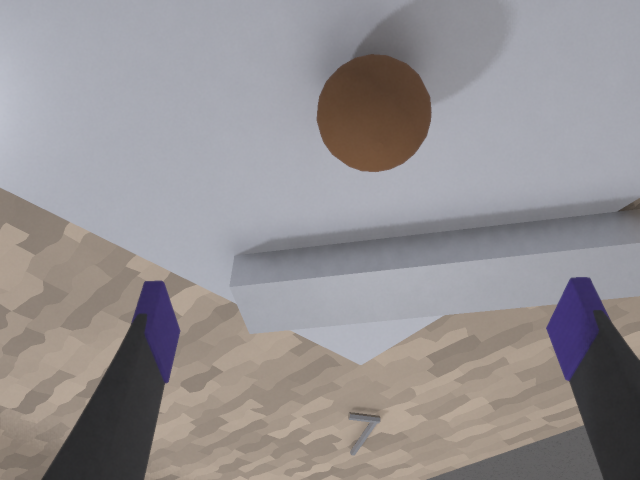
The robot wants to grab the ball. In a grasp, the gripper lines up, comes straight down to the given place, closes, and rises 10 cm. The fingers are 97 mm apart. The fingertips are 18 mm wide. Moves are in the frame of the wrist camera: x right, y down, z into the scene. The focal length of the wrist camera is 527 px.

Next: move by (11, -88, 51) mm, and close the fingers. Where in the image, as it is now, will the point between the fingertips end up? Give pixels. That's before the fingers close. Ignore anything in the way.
(382, 36)

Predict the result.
The fingers miss it, and close on air.

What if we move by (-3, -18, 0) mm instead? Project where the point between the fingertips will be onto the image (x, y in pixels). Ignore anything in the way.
(352, 234)

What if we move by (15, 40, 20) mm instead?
(411, 433)

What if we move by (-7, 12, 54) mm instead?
(333, 318)

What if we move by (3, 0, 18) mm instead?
(370, 297)

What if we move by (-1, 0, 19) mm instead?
(356, 296)

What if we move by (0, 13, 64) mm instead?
(349, 319)

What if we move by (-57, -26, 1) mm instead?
(142, 204)

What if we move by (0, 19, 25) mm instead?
(357, 357)
